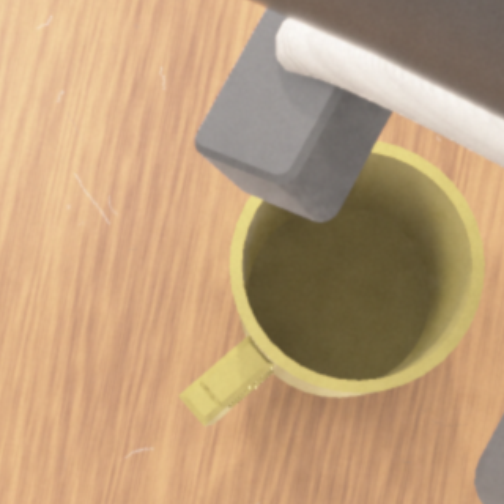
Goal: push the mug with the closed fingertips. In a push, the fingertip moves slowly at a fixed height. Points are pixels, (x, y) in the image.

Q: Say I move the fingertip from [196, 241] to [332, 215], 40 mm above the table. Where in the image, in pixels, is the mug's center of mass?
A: [330, 297]

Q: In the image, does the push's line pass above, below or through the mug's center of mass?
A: Above it

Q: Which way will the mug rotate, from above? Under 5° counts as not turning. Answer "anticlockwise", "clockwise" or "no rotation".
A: clockwise
